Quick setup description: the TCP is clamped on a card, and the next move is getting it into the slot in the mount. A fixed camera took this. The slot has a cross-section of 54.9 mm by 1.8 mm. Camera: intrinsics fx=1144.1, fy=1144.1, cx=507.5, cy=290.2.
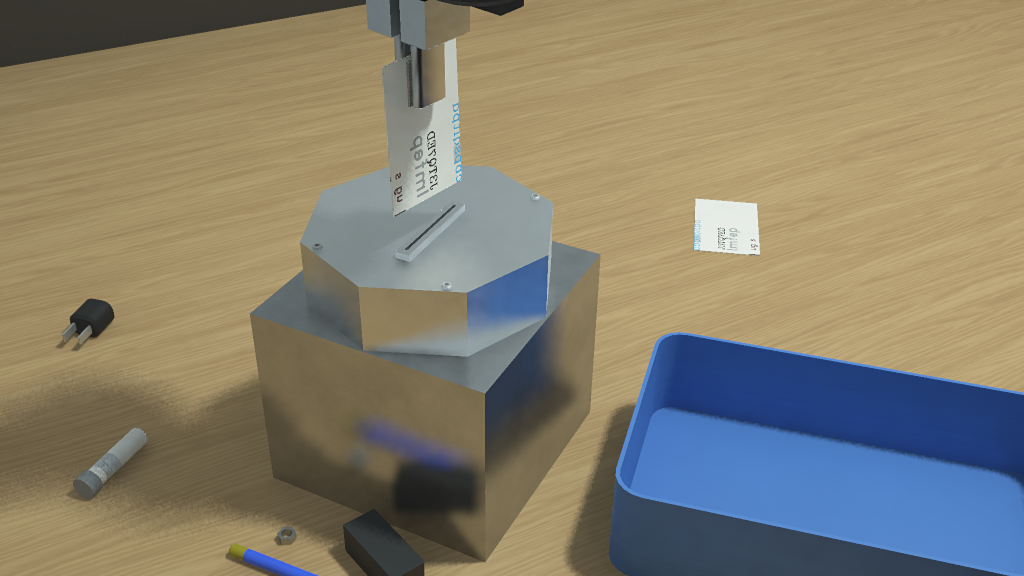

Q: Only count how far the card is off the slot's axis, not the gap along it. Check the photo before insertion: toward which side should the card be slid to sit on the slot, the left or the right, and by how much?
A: The right, 1 mm
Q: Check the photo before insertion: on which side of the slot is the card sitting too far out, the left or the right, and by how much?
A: The left, 1 mm
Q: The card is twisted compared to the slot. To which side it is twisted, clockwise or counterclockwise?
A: Clockwise
